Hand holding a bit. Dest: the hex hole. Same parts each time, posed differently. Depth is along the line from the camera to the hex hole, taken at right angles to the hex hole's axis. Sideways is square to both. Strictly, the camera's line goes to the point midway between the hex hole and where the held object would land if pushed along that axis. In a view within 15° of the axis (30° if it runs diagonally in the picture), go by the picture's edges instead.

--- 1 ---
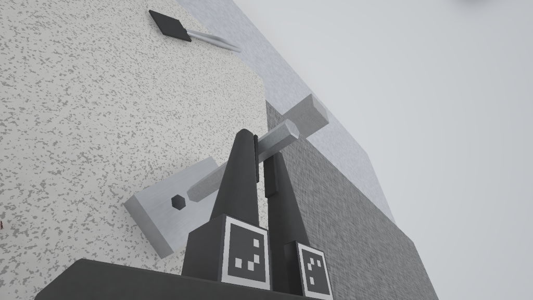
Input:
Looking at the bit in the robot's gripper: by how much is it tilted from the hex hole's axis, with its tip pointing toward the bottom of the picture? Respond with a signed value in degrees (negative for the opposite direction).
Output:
-1
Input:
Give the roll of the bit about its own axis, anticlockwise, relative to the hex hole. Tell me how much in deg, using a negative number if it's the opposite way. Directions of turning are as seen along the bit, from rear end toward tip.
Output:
16
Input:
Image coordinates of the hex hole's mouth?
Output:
(178, 202)
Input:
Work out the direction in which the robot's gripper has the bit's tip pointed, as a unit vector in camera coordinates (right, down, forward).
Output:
[-0.73, 0.48, 0.49]

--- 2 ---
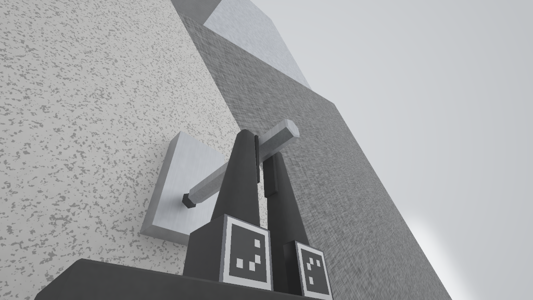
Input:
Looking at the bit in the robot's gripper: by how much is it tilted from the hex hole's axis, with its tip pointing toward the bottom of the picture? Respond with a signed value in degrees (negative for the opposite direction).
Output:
0
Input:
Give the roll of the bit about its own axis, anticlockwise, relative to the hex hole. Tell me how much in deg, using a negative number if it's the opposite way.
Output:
0
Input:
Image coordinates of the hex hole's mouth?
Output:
(189, 200)
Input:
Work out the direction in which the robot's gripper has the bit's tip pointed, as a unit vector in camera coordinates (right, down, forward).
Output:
[-0.72, 0.50, 0.49]

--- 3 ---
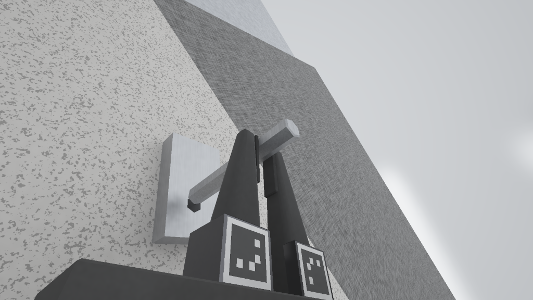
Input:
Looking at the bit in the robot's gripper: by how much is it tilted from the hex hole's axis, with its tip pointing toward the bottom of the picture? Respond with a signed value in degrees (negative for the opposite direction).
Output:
2
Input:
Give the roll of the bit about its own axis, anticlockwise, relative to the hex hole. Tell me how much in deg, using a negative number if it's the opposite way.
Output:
-11
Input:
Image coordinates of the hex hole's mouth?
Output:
(194, 204)
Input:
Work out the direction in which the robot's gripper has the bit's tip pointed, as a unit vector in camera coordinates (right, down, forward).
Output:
[-0.72, 0.50, 0.49]

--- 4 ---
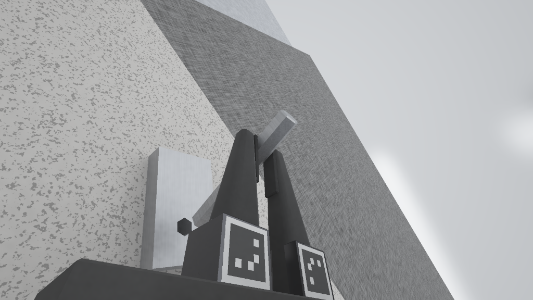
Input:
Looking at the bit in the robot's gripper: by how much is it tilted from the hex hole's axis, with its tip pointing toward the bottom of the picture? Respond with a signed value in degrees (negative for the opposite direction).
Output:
19
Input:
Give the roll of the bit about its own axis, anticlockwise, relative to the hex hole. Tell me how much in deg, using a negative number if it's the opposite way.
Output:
1
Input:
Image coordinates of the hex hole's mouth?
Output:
(184, 226)
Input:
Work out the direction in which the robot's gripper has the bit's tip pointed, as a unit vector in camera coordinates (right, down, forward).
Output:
[-0.62, 0.72, 0.30]
